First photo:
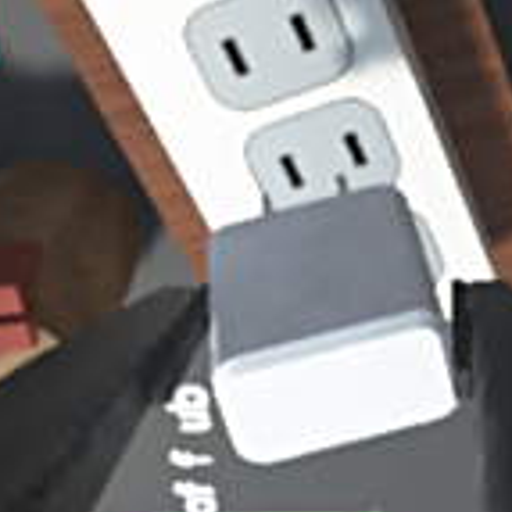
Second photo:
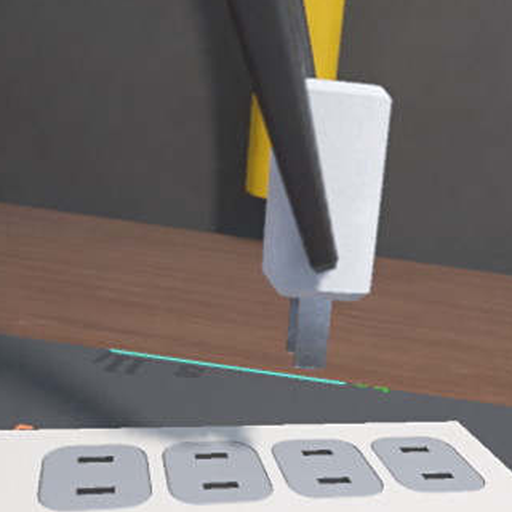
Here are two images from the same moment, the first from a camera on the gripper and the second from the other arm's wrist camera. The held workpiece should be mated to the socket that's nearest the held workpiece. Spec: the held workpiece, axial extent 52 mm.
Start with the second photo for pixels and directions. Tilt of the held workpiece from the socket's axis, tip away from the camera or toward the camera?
Toward
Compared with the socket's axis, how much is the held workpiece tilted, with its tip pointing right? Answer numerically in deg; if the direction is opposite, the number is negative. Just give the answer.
+2
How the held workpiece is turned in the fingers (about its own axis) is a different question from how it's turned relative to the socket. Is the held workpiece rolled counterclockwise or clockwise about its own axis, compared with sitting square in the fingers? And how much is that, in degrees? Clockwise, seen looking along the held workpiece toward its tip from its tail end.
10° counterclockwise
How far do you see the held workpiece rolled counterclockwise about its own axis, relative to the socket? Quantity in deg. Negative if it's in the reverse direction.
-9
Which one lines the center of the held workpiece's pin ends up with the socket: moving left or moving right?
Right
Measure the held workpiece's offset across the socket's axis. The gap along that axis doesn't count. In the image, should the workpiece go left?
No
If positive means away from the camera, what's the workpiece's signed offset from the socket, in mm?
-2.3 mm
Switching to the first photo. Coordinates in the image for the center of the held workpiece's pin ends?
(306, 198)
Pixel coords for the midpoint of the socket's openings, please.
(323, 160)
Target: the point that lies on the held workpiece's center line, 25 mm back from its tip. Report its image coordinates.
(321, 282)
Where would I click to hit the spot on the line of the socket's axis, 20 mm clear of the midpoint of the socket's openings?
(322, 219)
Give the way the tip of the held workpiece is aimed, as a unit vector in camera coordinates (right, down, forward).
[-0.16, -0.54, 0.82]
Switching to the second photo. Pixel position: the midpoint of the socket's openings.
(325, 466)
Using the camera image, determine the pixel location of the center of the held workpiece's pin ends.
(304, 360)
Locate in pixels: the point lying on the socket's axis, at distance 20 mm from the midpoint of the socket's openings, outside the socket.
(336, 384)
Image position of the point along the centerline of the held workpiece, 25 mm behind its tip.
(315, 238)
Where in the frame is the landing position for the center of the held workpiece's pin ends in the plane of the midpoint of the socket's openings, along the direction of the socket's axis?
(291, 466)
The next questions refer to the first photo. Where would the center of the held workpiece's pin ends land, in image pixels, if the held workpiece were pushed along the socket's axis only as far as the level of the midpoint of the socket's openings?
(308, 125)
